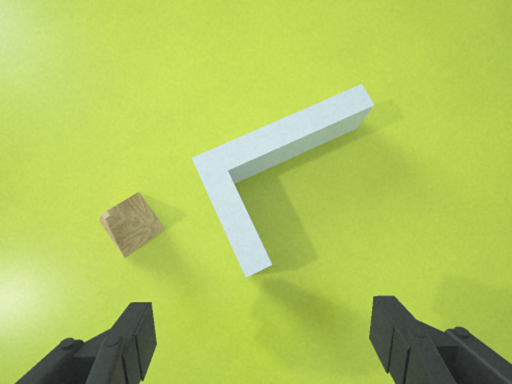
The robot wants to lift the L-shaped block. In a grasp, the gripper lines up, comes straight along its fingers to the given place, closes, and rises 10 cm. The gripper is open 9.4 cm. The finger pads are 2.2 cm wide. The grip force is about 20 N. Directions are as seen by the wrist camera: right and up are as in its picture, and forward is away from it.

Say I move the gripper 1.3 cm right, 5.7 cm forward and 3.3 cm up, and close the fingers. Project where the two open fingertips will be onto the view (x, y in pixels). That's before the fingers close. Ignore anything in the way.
(204, 230) and (358, 226)

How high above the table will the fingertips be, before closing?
1.1 cm

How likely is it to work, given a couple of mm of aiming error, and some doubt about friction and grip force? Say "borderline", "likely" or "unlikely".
likely

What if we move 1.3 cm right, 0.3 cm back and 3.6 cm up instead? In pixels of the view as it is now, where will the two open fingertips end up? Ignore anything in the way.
(183, 240) and (403, 235)

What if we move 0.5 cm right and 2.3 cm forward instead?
(179, 305) and (365, 300)
